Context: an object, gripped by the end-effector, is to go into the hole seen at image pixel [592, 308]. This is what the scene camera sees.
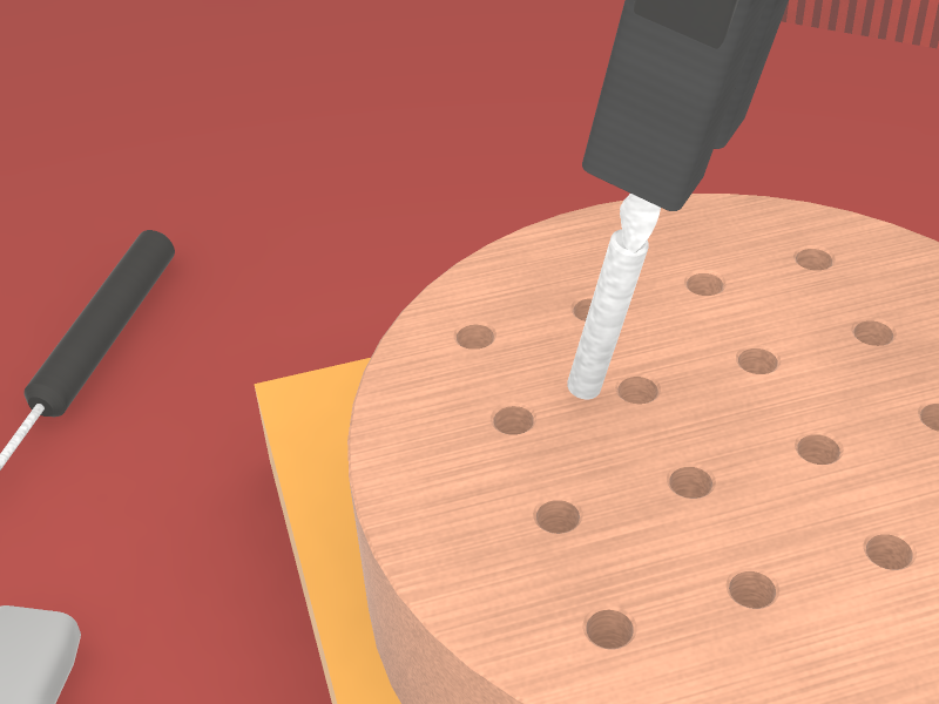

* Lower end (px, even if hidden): [583, 388]
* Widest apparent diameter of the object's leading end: 27 px
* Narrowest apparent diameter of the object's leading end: 20 px
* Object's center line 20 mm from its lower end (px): [610, 302]
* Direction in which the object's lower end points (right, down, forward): [-0.14, 0.65, 0.75]
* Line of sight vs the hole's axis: 50 degrees
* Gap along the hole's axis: 1.7 mm
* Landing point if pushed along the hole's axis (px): [583, 395]
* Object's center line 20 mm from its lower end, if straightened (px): [585, 289]
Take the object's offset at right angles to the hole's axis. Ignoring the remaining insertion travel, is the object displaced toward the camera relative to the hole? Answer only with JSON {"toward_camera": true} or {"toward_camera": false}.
{"toward_camera": true}
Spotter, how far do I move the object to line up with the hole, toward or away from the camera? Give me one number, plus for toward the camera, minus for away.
-21.4 mm
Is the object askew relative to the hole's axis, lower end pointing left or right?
Left
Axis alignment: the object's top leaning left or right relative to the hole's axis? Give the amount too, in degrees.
11 degrees right
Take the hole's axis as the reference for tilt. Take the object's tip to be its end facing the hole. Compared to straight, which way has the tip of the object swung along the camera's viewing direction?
Away from the camera
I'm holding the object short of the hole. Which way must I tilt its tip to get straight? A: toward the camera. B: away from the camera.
A
